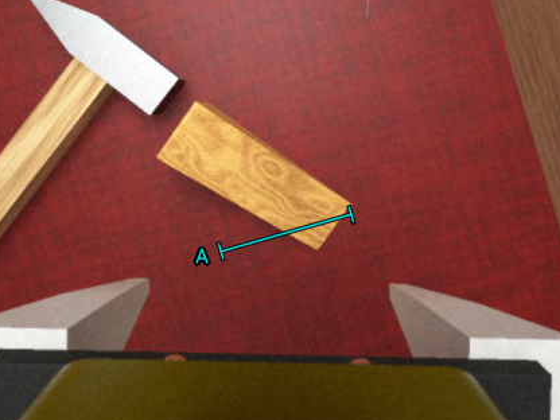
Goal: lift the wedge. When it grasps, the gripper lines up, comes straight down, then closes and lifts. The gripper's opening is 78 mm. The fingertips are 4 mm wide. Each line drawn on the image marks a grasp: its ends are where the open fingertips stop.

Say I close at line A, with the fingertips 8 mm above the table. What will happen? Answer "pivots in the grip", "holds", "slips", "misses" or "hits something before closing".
slips
